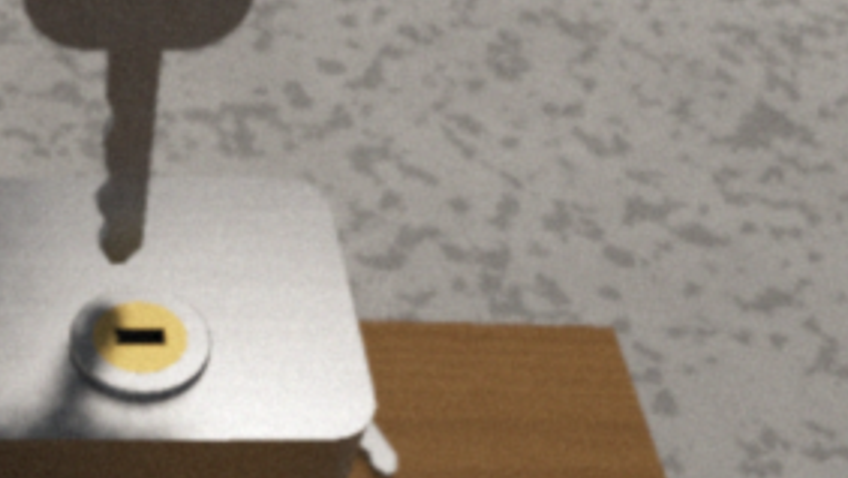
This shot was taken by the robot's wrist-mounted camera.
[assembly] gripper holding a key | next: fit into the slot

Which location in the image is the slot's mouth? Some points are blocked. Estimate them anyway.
(140, 336)
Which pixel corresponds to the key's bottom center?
(116, 256)
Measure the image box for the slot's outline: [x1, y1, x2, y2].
[114, 327, 167, 346]
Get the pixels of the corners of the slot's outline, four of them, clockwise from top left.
(114, 327), (165, 327), (167, 345), (115, 346)
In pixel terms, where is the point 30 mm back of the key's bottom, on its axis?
(131, 58)
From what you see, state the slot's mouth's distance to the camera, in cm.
15.6 cm
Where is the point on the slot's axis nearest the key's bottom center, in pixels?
(144, 301)
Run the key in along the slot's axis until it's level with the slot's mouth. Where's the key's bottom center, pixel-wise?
(113, 292)
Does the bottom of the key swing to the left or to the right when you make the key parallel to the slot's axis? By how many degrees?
0°
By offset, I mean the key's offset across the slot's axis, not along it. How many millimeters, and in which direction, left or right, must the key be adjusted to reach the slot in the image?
4.0 mm, right
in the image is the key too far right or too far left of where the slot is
too far left
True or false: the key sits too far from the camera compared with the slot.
True
